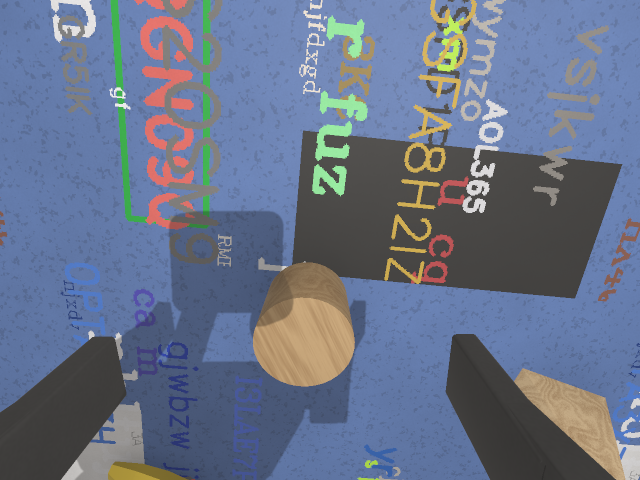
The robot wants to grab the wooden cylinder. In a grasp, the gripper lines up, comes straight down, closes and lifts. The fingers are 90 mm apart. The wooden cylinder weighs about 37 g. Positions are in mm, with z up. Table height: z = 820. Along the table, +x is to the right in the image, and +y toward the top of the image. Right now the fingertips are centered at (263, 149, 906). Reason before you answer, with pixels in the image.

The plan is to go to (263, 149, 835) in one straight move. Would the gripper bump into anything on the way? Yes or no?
Path of the gripper's tip: (285, 365) to (299, 270)
Height above the table: 86 mm to 15 mm
Nothing is in the way.
Answer: No
